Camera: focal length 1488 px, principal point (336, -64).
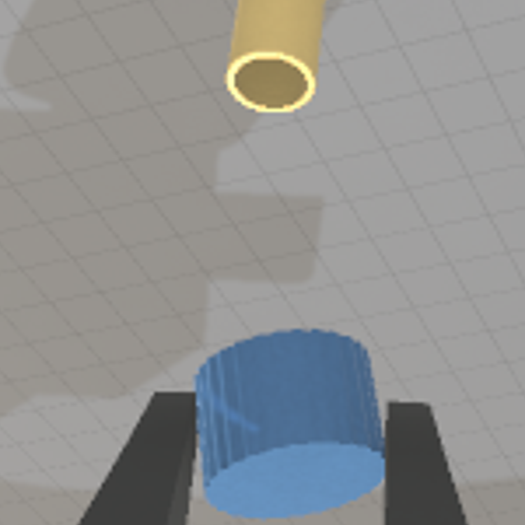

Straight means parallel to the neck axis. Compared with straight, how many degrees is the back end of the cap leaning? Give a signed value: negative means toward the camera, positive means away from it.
+6.2°

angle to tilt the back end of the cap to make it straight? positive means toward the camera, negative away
+6.2°

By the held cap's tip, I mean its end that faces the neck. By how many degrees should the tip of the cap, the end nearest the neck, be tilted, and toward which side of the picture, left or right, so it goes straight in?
13.0° to the right

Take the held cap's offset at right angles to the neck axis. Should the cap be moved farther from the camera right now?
No

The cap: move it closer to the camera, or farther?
Closer

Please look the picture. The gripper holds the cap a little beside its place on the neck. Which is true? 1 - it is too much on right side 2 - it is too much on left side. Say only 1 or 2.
1

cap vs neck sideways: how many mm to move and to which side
4.8 mm, left
